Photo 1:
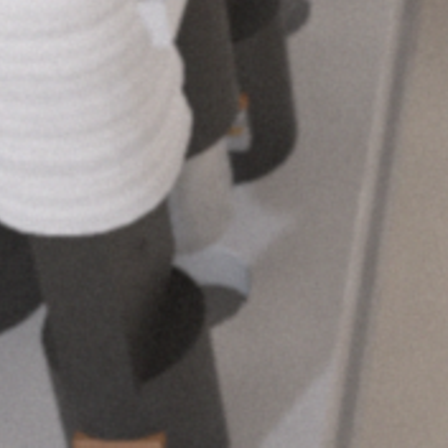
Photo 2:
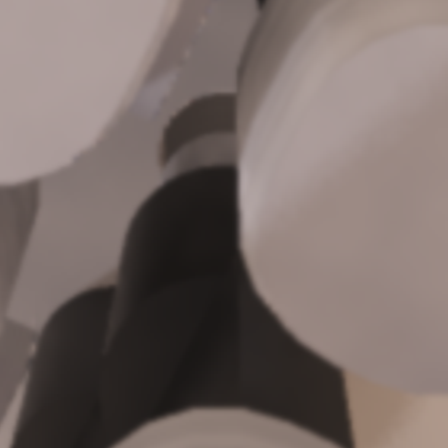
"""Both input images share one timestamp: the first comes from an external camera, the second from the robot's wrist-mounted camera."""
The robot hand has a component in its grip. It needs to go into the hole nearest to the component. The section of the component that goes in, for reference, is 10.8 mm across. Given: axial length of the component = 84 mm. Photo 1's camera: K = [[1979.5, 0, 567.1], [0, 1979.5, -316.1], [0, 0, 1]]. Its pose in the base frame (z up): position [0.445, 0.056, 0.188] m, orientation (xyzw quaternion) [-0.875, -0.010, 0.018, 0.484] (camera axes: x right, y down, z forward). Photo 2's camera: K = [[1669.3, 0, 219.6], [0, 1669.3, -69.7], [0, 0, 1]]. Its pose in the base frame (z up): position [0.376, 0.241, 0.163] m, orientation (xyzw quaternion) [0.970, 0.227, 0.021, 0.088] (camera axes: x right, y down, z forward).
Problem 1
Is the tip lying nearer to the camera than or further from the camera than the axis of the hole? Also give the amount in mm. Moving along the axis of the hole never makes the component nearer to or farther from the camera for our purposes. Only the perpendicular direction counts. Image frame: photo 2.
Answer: 0.1 mm nearer

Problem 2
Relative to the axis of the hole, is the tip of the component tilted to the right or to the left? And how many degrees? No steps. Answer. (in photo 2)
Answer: 0 degrees

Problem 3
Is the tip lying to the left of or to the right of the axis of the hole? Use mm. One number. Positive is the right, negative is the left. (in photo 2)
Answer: -0.1

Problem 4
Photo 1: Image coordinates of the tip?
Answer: (184, 217)

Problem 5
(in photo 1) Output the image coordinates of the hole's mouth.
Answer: (197, 287)

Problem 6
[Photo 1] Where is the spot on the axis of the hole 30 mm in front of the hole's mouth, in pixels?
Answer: (160, 80)

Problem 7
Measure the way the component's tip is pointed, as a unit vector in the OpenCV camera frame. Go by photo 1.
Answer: [0.03, 0.85, 0.53]

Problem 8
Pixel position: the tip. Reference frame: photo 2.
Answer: (224, 193)

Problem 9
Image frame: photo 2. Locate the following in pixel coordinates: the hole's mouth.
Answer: (224, 155)

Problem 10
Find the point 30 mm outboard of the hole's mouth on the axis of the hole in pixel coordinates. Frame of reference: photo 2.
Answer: (225, 287)

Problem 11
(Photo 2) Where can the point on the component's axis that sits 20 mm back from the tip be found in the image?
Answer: (223, 288)

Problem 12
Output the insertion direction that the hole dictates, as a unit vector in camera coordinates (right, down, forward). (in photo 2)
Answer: [0.00, -0.18, 0.98]

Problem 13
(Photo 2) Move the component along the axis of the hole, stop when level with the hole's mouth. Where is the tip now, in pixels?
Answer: (223, 153)

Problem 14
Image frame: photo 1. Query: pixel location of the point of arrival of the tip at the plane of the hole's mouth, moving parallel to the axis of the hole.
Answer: (196, 287)
